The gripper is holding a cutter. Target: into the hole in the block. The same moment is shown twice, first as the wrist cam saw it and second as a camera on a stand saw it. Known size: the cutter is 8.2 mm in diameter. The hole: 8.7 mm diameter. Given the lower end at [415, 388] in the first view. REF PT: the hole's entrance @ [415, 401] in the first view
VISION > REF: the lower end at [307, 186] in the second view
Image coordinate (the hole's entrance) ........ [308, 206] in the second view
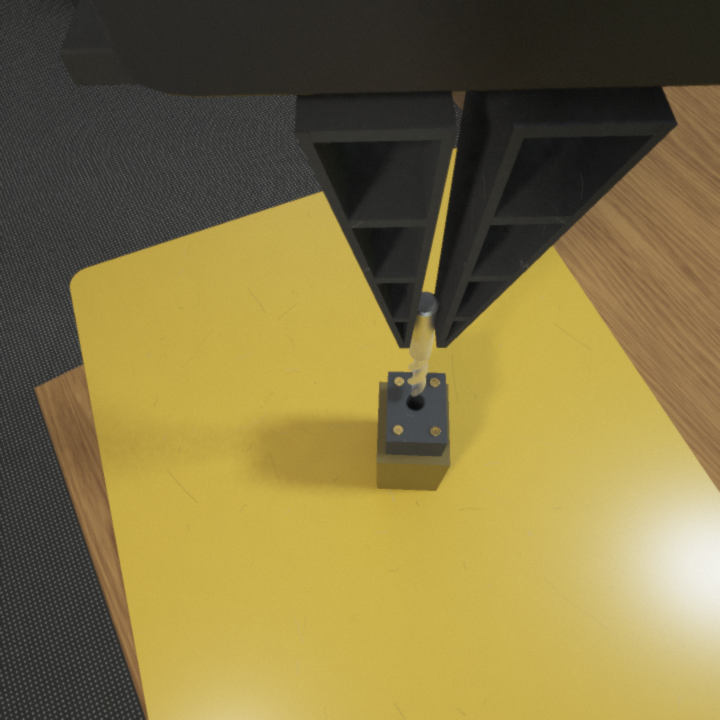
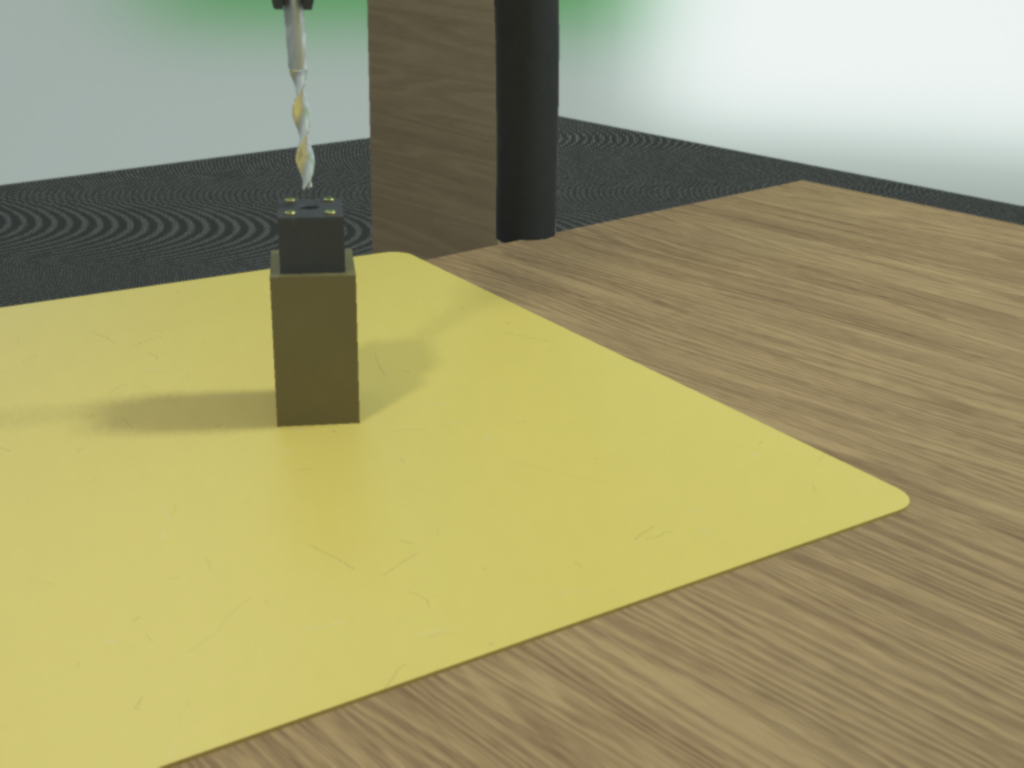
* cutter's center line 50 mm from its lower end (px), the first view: [419, 353]
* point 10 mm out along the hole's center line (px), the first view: [416, 394]
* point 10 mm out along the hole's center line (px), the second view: [307, 184]
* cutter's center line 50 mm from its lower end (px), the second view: [298, 74]
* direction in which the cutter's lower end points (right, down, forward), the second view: [0.00, 0.89, 0.45]
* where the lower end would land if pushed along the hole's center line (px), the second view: [308, 205]
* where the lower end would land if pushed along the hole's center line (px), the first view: [414, 395]
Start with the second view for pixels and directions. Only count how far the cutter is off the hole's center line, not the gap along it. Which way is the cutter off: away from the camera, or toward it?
away
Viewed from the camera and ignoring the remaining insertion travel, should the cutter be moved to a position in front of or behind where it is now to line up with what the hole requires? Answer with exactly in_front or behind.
in_front
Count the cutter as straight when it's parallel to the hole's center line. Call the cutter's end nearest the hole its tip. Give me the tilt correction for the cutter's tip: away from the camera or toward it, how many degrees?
Toward the camera, 5.6°
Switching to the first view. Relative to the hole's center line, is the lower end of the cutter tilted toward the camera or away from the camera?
away
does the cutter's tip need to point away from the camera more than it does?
no
